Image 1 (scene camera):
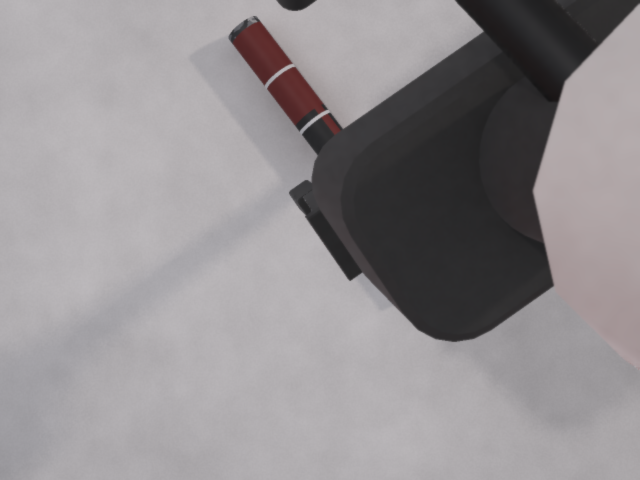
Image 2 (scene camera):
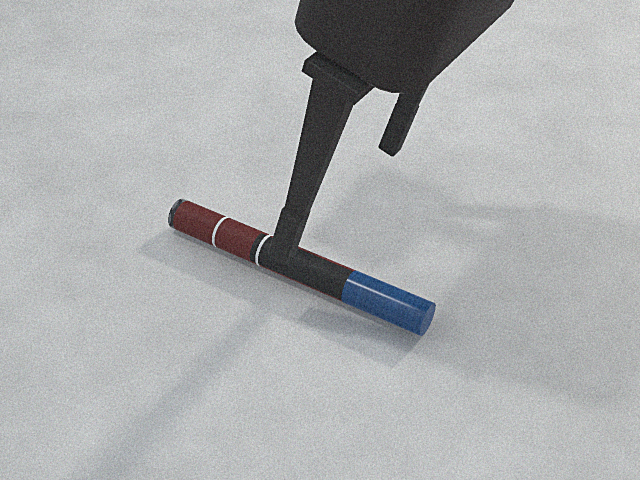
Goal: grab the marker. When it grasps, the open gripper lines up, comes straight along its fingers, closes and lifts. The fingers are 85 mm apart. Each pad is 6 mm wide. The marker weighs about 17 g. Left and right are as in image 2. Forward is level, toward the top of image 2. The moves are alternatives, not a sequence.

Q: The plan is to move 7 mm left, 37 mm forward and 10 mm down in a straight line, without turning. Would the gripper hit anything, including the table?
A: No

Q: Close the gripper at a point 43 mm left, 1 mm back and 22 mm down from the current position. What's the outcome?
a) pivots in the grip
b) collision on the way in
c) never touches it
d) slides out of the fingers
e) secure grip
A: d

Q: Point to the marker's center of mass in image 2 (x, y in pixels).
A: (295, 263)
